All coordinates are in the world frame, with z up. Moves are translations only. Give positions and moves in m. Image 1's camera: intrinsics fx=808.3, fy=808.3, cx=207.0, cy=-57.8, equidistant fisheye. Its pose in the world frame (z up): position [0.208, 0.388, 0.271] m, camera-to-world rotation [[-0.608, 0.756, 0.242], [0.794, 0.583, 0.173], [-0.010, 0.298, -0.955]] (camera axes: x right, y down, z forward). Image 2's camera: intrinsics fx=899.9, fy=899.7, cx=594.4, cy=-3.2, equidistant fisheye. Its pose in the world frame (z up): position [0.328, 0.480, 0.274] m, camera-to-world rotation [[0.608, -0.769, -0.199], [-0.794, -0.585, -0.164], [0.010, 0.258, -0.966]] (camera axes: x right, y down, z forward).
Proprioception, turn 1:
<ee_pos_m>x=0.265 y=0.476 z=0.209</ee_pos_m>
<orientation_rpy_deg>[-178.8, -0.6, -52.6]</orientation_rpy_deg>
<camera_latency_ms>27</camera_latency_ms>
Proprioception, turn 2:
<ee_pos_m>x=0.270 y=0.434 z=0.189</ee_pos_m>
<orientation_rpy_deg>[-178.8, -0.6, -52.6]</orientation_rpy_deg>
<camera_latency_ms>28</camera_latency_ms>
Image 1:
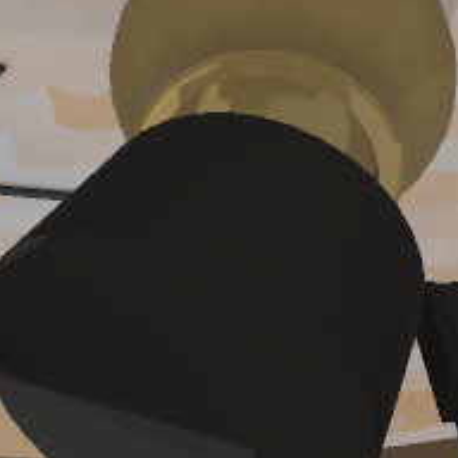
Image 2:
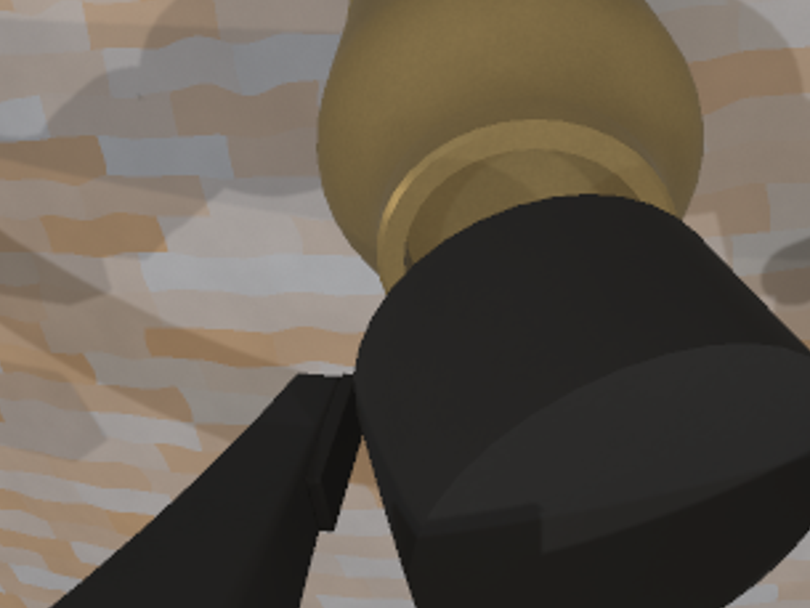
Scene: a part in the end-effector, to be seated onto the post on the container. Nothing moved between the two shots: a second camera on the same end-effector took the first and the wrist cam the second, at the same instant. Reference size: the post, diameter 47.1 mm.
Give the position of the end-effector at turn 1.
x=0.265 y=0.476 z=0.209
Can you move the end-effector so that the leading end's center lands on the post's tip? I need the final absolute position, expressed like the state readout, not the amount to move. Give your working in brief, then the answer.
Now at x=0.270 y=0.434 z=0.189
Move by x=-0.002 y=0.003 z=-0.025
x: 0.270 - 0.002 = 0.268
y: 0.434 + 0.003 = 0.437
z: 0.189 - 0.025 = 0.164
So: x=0.268 y=0.437 z=0.164
